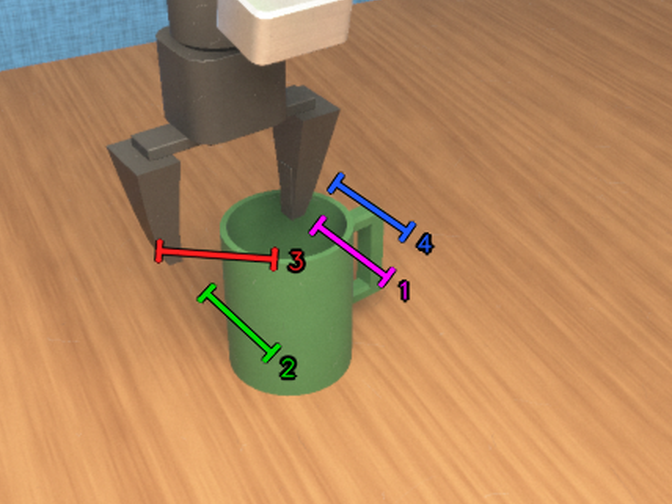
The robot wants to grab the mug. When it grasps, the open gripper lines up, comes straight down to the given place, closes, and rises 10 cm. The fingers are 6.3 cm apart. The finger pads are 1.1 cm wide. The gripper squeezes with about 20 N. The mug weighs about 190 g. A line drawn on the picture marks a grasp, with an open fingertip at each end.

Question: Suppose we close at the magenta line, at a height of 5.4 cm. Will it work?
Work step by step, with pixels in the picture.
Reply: Open fingertips: (317, 225) and (386, 277)
Way in: clear.
The fingers overlap it by 2.3 cm from their tips.
Width at the pads: 1.4 cm
Once gripped, the pads press on it head-on.
Weight: about 190 g
Center of mass: (298, 295), 3.7 cm horizontally from the middle of where it's gripped
The pads can hold that.
Answer: Yes
